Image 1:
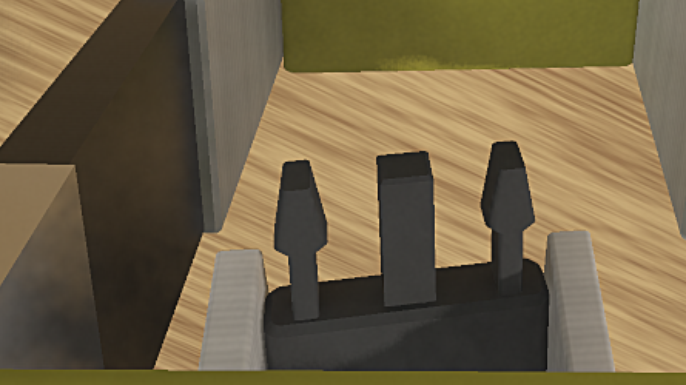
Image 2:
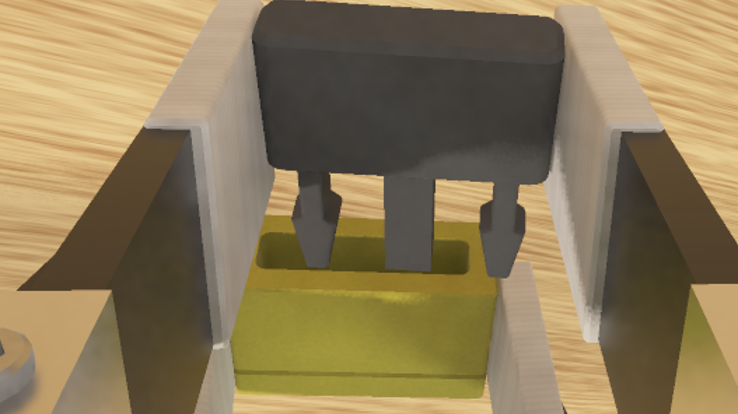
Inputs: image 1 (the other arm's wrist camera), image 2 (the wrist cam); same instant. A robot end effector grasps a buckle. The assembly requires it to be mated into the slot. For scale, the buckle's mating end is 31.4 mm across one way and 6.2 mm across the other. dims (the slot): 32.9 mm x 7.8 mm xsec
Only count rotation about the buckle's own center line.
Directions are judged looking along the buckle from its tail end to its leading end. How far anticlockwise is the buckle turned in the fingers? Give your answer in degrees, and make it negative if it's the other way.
-4.9
